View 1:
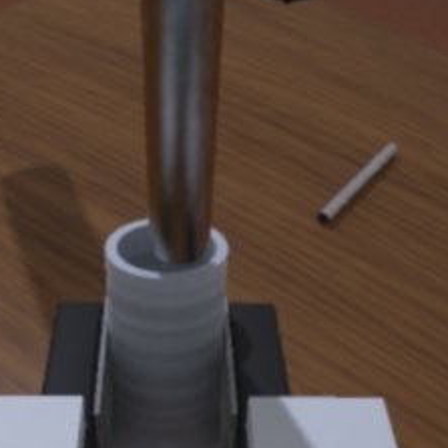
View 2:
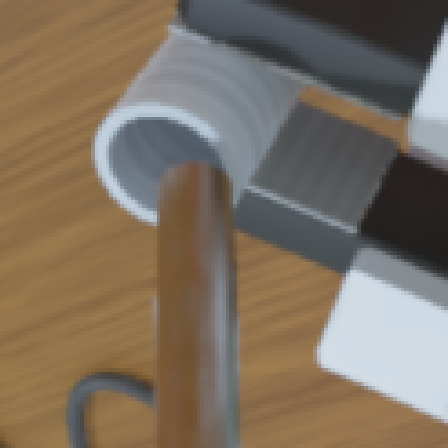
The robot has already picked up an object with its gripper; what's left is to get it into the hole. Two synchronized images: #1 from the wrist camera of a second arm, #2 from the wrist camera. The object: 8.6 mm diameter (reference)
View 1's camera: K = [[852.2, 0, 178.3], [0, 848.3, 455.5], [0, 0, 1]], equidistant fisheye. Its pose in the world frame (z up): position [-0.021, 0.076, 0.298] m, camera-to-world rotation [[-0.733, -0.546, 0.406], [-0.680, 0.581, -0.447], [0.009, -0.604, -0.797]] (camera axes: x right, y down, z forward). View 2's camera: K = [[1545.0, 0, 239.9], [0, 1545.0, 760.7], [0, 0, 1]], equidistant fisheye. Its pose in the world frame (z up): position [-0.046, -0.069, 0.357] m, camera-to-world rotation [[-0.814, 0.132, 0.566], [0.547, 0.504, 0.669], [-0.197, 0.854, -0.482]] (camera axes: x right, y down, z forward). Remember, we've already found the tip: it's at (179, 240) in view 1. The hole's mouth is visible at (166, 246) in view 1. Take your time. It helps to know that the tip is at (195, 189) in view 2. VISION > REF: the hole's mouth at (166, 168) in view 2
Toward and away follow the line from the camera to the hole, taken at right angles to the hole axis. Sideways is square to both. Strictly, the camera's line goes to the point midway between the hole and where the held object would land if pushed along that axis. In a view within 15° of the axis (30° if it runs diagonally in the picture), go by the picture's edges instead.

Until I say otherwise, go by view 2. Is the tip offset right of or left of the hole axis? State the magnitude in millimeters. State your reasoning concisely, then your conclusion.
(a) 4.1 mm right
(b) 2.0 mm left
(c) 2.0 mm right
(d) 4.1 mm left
Tip at (195, 189), hole at (166, 168)
Gap along the axis ≈ 3.7 mm
Pushed straight in, it lands at (206, 171)
Its miss has a component of 35.4 px right
Scale that way ≈ 8.64 px/mm
Offset = 35.4 / 8.64 = 4.1 mm
Final answer: a
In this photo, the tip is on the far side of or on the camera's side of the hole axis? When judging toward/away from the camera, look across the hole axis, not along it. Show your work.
View 2: tip at (195, 189), hole at (166, 168)
View 1: tip at (179, 240), hole at (166, 246)
Let g be the gap along the axis, d the offset away from view 2's camera, and s the offset to the right in view 2
s ≈ 4.1 mm
In view 2 it looks 0.3 mm out along the axis: 0.67 g + 0.74 d - 0.01 s = 0.3
In view 1 it looks 1.9 mm across the axis (right is positive): -0.97 d - 0.23 s = 1.9
Solving: g = 3.7 mm, d = -2.9 mm
Final answer: Camera's side
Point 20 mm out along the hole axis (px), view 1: (167, 121)
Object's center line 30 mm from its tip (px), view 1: (181, 79)
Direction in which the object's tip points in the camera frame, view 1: [-0.01, 0.41, 0.91]
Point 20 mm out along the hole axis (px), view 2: (98, 272)
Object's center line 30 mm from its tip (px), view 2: (197, 389)
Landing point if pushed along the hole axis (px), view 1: (179, 262)
